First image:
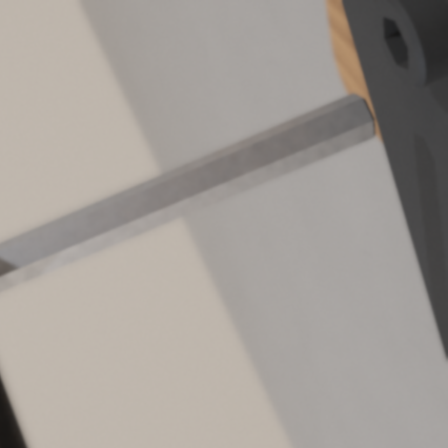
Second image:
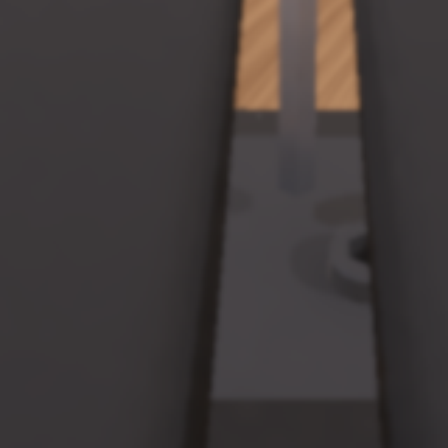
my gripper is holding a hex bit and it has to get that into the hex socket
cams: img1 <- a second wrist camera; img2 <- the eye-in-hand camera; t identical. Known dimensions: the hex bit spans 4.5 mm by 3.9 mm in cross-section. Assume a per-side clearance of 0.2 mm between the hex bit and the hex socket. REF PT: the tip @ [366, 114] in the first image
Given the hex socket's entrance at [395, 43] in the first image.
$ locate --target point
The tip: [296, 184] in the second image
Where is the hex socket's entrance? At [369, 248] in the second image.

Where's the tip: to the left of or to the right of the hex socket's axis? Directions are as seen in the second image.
Left
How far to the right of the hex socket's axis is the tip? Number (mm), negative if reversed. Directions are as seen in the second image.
-7.7
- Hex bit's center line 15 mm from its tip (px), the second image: [297, 67]
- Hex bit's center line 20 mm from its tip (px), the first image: [154, 202]
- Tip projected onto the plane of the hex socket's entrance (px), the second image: [296, 195]
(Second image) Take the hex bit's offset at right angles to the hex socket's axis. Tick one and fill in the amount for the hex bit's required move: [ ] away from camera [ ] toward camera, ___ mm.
Toward camera, 7.6 mm
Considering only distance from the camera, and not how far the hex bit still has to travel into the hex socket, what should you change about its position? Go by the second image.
Move it closer to the camera
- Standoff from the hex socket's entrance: 1.4 mm
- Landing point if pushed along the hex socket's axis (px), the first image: [382, 107]
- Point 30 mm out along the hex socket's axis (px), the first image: [46, 192]
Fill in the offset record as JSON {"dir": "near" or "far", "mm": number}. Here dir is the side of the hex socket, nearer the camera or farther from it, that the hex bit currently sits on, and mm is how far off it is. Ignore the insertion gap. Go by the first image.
{"dir": "far", "mm": 9.8}
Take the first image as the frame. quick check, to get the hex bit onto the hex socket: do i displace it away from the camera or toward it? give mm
toward the camera, 9.8 mm
